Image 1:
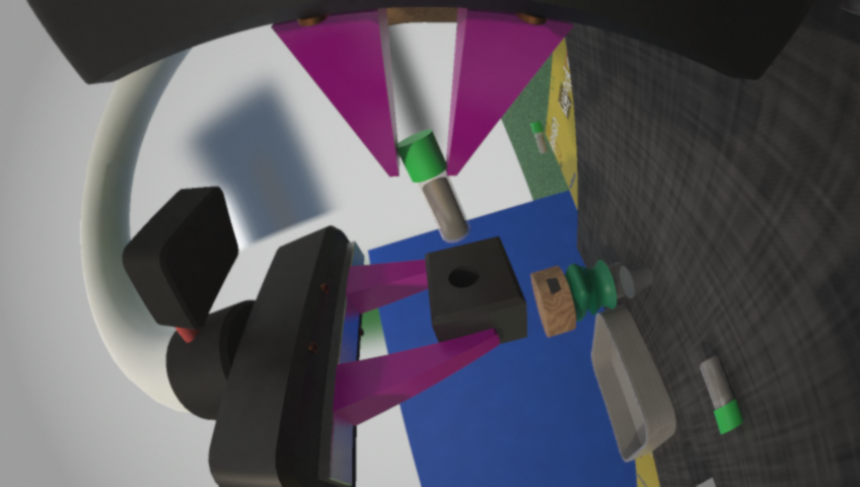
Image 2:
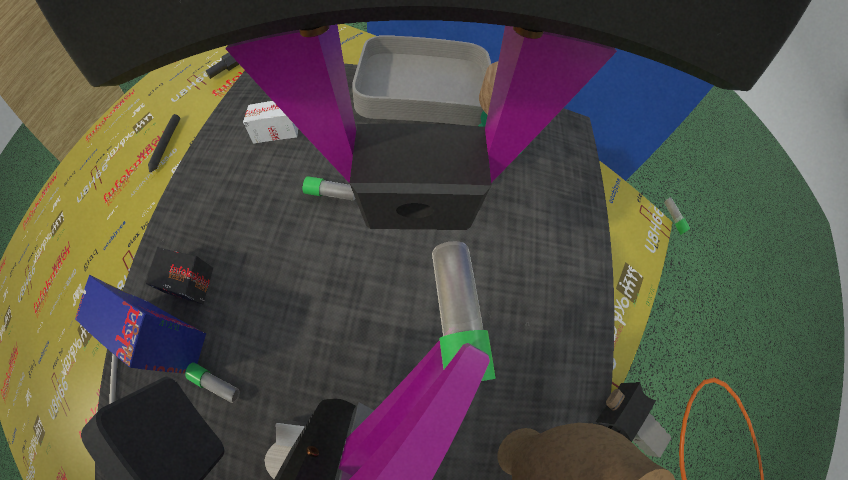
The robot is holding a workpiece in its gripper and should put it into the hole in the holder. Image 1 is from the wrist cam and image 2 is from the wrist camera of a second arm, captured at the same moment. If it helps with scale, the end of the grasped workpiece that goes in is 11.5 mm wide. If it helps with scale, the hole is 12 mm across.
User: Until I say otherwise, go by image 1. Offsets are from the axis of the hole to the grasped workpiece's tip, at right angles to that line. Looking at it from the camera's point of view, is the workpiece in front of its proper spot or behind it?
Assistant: behind
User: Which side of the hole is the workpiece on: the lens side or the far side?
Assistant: the far side
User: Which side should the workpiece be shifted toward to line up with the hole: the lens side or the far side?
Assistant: the lens side
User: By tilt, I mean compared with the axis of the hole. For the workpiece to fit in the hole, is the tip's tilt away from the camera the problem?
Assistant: No
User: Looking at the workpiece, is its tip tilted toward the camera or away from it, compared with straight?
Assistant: toward
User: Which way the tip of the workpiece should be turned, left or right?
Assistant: It should be turned to the left.
